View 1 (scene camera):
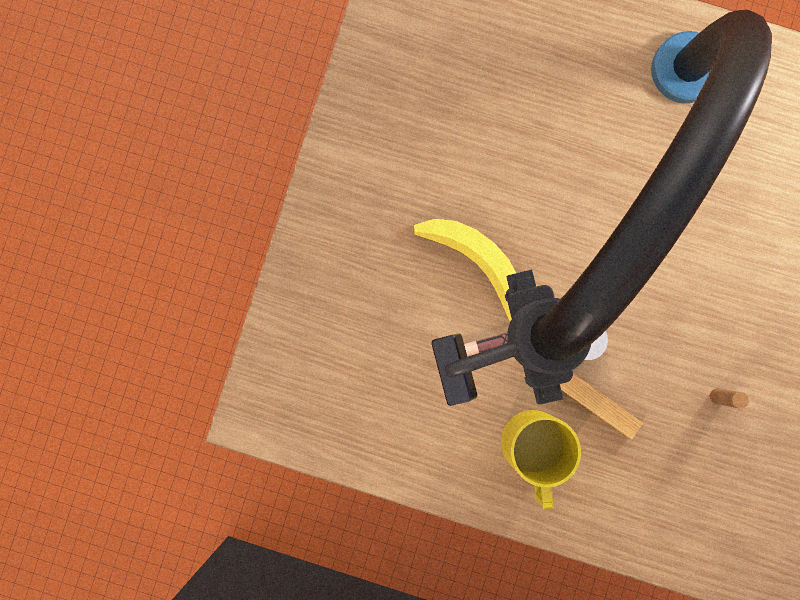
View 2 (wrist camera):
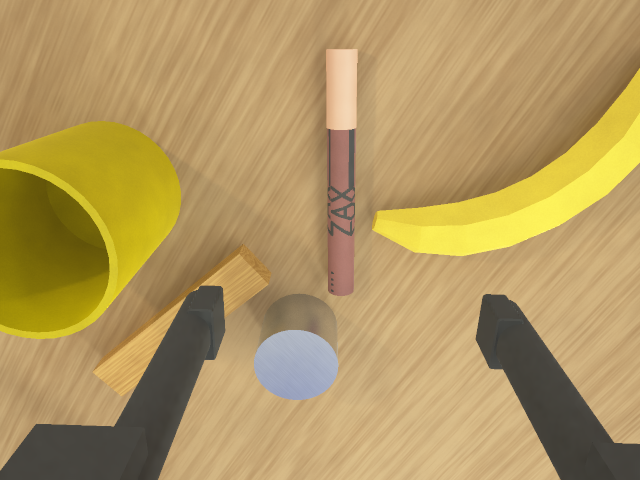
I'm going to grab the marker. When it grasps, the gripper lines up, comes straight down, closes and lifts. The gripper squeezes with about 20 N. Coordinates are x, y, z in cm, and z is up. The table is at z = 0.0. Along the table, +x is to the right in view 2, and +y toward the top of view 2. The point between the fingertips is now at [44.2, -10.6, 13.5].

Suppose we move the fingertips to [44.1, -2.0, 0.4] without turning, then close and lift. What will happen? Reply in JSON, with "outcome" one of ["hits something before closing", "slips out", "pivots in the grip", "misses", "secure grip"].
{"outcome": "secure grip"}

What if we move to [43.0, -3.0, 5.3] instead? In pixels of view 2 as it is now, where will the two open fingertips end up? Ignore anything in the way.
[221, 63] and [419, 69]

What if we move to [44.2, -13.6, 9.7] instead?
[246, 325] and [446, 331]

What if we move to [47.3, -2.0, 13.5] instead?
[314, 38] and [630, 47]

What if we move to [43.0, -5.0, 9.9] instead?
[200, 128] and [437, 135]
